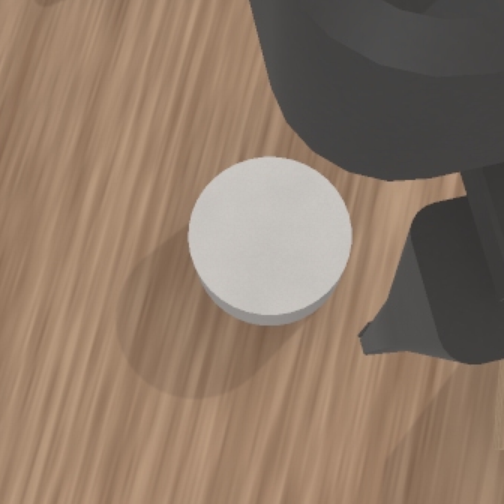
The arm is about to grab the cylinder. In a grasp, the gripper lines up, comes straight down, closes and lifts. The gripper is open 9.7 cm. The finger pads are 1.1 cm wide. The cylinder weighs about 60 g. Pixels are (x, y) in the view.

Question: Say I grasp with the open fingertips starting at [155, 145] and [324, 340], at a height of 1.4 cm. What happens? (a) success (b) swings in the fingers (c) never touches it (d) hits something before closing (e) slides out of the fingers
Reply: a
